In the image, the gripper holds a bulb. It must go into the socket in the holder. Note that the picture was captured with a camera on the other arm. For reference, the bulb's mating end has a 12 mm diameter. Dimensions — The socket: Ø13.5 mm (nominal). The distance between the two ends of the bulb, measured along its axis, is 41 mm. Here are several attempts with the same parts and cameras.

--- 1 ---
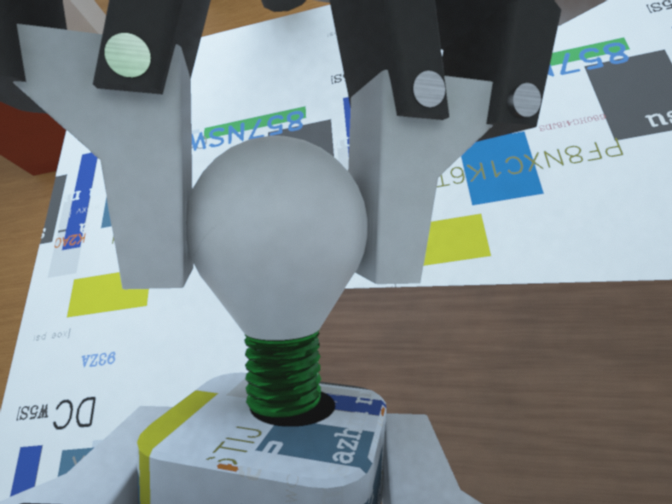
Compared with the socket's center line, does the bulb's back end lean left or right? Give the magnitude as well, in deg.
left, 2 degrees
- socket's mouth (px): [293, 404]
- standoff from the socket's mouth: 0.4 mm

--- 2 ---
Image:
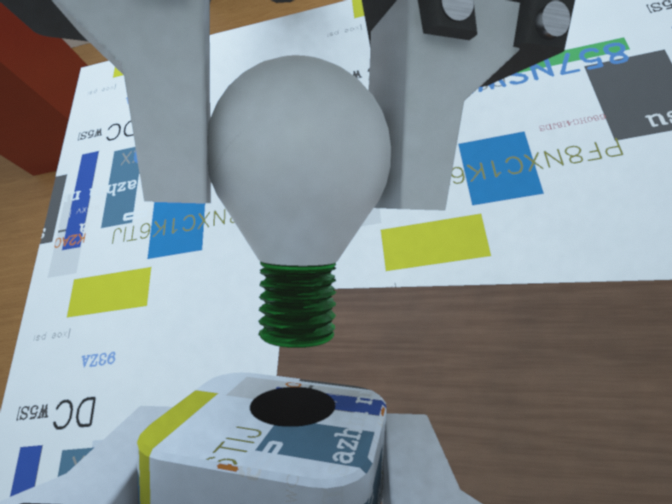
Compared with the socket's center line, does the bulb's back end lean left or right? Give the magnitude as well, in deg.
0 degrees
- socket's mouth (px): [293, 404]
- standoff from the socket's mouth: 11.1 mm

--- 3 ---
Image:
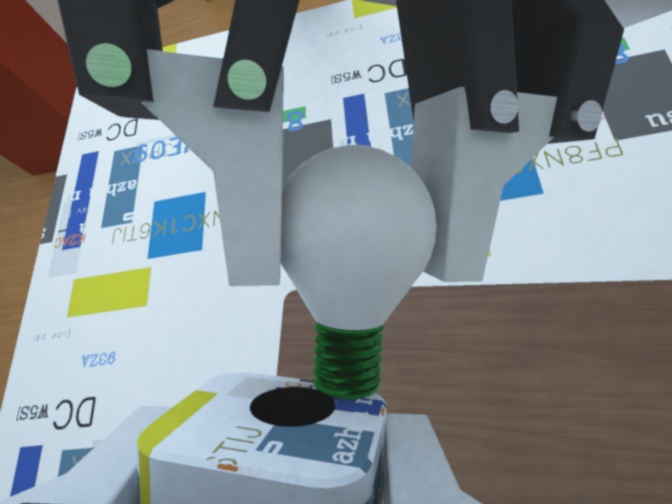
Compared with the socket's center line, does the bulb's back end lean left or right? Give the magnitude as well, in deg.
right, 1 degree
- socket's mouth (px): [293, 404]
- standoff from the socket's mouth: 0.3 mm

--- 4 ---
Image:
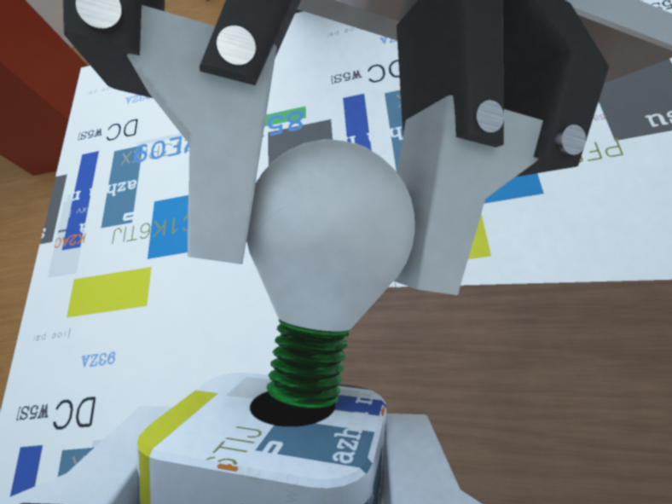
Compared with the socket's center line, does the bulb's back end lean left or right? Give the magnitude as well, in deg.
right, 8 degrees
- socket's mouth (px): [293, 404]
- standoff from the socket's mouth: 1.0 mm

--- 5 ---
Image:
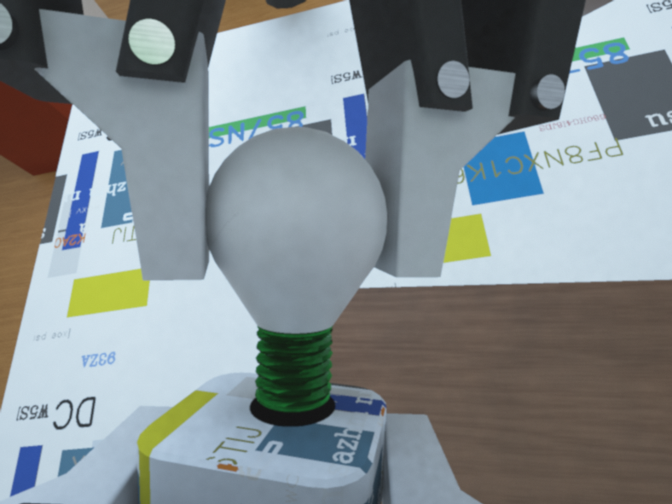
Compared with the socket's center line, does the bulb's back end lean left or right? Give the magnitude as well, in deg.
0 degrees
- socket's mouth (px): [293, 404]
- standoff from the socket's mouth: 1.6 mm

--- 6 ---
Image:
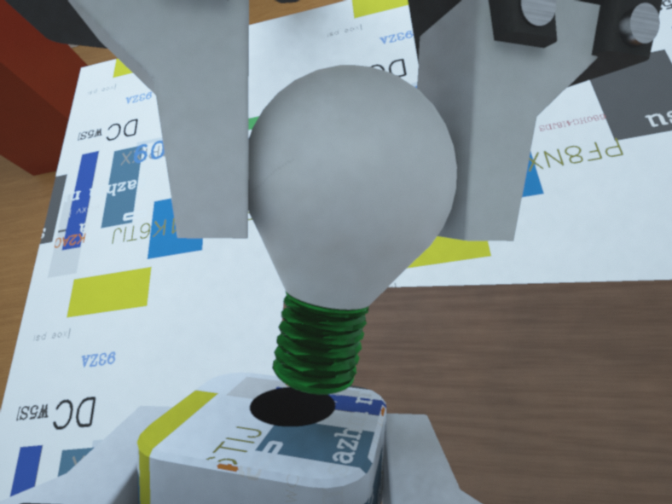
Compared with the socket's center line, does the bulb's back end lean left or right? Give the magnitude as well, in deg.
right, 8 degrees
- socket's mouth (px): [293, 404]
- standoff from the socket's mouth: 7.8 mm
